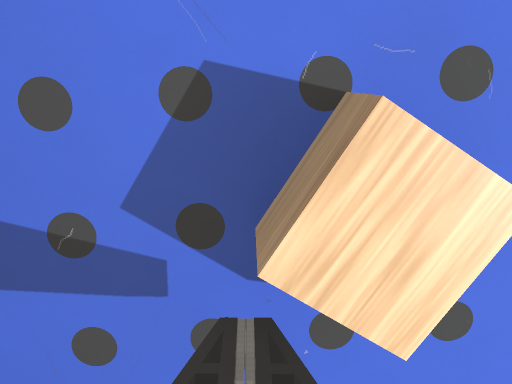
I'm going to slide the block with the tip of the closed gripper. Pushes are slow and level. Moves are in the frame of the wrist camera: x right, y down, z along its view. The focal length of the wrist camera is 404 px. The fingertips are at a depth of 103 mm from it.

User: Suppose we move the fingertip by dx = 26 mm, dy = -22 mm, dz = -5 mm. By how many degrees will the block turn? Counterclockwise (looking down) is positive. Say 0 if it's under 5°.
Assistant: 0
